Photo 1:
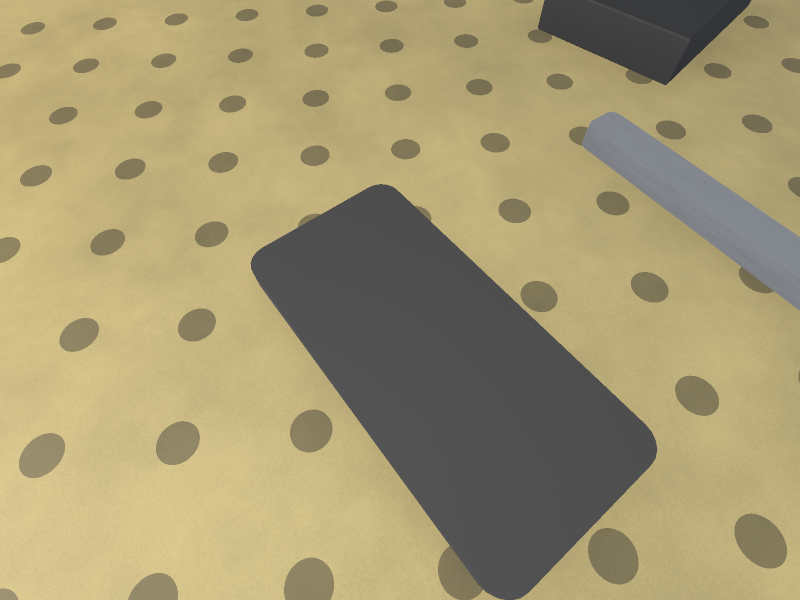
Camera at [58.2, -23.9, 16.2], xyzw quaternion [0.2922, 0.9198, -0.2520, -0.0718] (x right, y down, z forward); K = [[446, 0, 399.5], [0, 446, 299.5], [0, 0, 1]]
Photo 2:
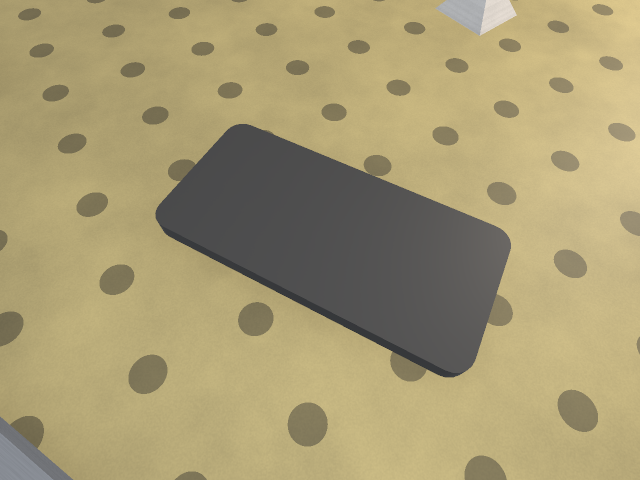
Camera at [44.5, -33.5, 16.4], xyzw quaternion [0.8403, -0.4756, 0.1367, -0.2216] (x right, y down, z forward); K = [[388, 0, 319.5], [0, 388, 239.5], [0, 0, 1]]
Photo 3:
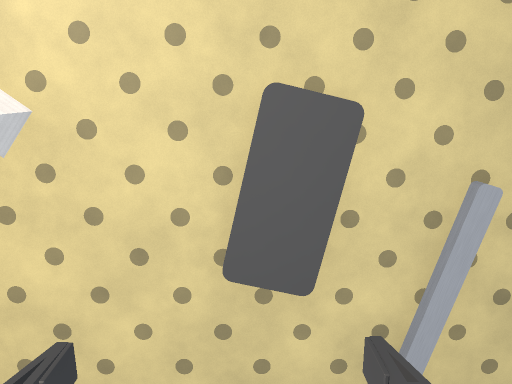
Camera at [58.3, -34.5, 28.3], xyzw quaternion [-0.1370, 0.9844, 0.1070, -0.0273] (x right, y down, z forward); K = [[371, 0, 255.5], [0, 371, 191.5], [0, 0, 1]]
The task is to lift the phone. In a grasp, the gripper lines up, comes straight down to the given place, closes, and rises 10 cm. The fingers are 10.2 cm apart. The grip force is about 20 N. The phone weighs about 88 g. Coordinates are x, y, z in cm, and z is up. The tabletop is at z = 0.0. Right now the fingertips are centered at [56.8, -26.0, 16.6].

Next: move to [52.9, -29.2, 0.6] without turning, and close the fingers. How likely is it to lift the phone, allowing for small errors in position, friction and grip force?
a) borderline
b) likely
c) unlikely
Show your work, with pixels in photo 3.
Open fingertips: [229, 197] and [361, 196]
Their height above the table: 0.6 cm
Way in: clear.
The fingers overlap it by 0.4 cm from their tips.
Width at the pads: 8.0 cm
Once gripped, the pads press on it about 10° from head-on.
Weight: about 88 g
Center of mass: [289, 194], 0.2 cm horizontally from the middle of where it's gripped
The pads can hold that.
Answer: b
